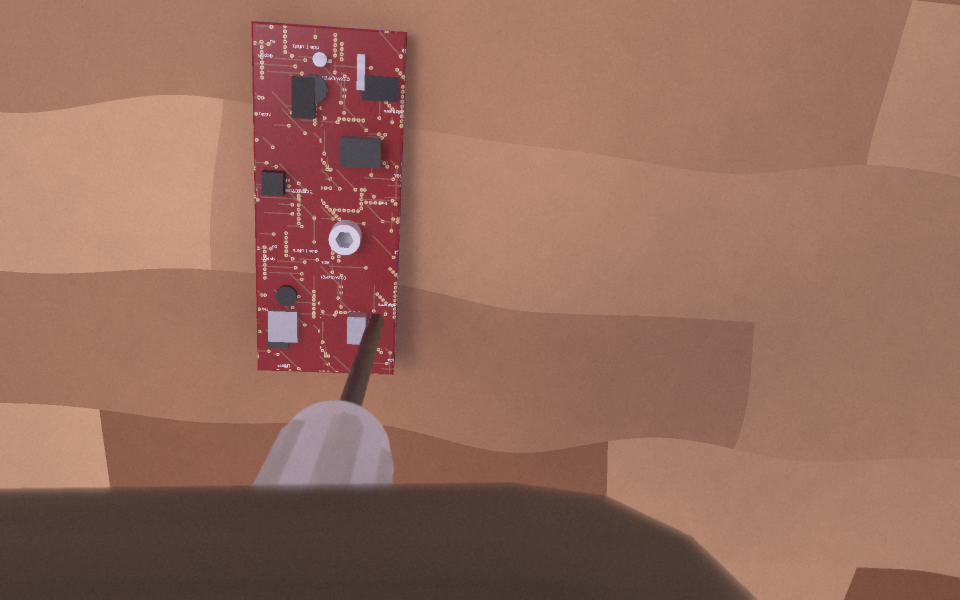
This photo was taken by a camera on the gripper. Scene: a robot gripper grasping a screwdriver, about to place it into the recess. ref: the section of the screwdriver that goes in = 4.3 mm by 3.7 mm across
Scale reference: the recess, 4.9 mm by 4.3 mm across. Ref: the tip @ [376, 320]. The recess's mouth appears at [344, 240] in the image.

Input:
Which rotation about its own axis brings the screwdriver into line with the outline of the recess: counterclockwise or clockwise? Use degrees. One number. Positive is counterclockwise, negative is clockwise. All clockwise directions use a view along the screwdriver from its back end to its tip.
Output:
-5

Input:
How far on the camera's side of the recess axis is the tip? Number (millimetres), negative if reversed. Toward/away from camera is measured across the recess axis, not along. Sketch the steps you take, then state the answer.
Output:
Tip at [376, 320], recess at [344, 240]
Gap along the axis ≈ 11.2 mm
Pushed straight in, it lands at [378, 307]
Its miss has a component of 57.6 px farther from the camera
Scale that way ≈ 3.51 px/mm
Offset = 57.6 / 3.51 = 16.4 mm
=> -16.4

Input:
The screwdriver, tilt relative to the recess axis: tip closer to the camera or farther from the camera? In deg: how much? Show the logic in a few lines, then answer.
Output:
Tip at [376, 320]
50 mm back along its center line: [358, 378]
If it were straight, that would be at [364, 401]
The difference has a component of 20.3 px closer to the camera
At about 4.49 px/mm, that's 20.3 / 4.49 = 4.5 mm
Its back end leans asin(4.5 / 50) = 5° that way, so its tip points farther from the camera
=> Farther, 5°

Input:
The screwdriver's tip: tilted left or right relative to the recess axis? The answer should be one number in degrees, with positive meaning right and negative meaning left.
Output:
3
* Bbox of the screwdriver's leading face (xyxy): [368, 313, 384, 327]
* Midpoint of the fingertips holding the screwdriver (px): [322, 504]
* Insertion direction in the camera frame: [-0.07, -0.31, 0.95]
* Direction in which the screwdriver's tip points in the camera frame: [-0.05, -0.21, 0.98]
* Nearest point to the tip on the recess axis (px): [340, 250]
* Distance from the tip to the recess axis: 21.0 mm
